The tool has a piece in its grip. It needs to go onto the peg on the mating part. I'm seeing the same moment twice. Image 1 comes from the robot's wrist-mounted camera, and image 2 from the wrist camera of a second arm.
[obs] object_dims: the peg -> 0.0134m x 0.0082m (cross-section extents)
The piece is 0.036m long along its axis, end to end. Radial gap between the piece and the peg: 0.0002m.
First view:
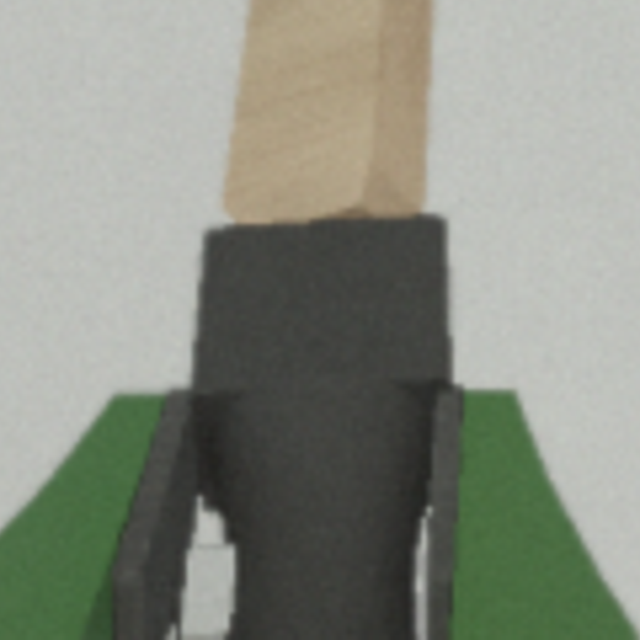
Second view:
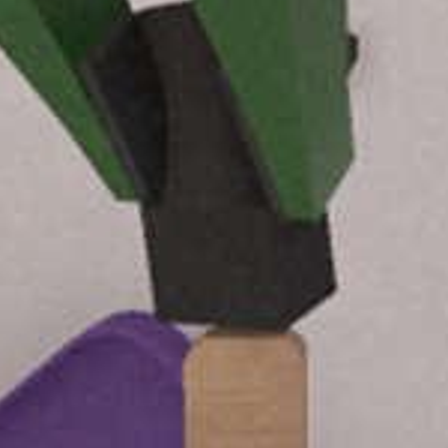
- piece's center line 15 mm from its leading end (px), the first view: [324, 461]
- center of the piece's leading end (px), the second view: [247, 306]
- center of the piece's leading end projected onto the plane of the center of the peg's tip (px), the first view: [331, 245]
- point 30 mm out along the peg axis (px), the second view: [245, 73]

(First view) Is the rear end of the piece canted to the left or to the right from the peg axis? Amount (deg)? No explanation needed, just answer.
3 degrees right

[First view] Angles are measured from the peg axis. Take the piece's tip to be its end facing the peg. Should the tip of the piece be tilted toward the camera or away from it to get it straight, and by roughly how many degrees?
Toward the camera, 8°

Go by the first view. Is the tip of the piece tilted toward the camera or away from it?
away

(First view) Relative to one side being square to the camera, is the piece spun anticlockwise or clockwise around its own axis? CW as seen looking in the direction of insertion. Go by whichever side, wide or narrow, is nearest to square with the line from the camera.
anticlockwise
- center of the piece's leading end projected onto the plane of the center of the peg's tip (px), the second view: [247, 328]
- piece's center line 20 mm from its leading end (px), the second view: [225, 139]
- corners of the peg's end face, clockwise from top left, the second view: [209, 327], [288, 326], [286, 337], [204, 338]

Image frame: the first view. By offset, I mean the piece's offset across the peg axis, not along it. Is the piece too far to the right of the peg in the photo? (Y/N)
Y

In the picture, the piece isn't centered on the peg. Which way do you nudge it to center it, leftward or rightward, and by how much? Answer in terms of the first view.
Leftward, 0.9 mm
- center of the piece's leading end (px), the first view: [329, 276]

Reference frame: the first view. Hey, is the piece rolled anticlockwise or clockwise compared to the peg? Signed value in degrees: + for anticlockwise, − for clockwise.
-28
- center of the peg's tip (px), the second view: [247, 332]
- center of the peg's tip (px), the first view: [320, 235]
